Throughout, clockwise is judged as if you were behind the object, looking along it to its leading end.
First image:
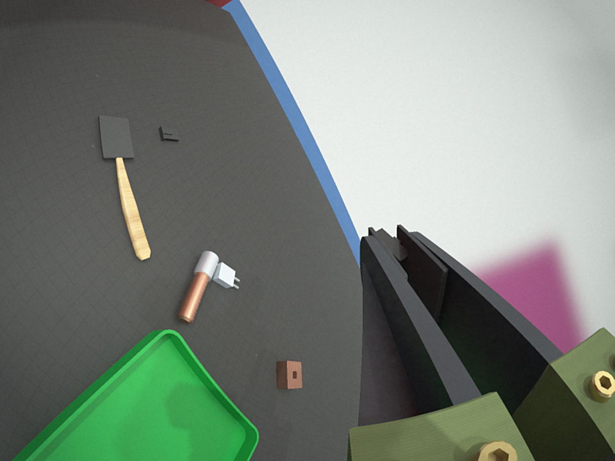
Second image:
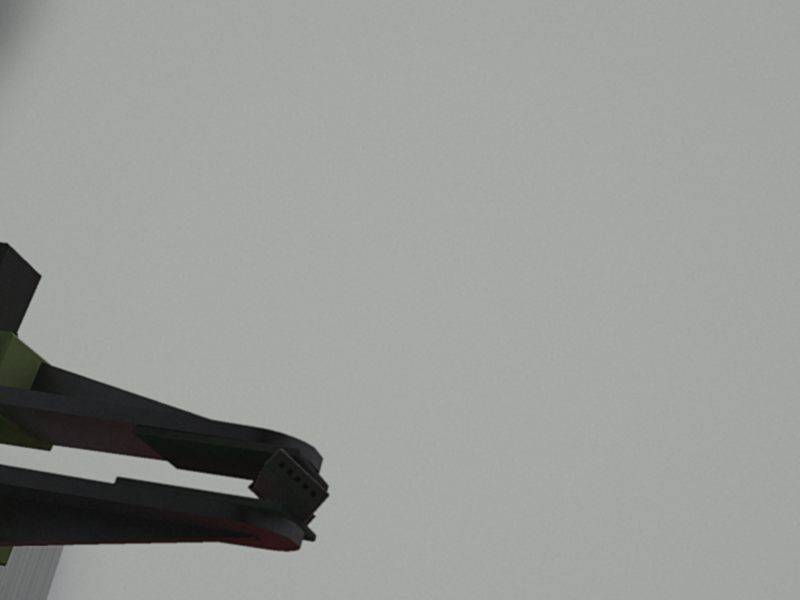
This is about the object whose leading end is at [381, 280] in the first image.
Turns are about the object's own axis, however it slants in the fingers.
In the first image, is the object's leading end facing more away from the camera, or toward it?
Away

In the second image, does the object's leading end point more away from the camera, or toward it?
Toward

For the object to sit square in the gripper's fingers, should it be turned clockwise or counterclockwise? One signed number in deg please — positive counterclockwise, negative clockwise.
-28

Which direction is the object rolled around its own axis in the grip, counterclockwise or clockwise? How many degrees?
28° counterclockwise
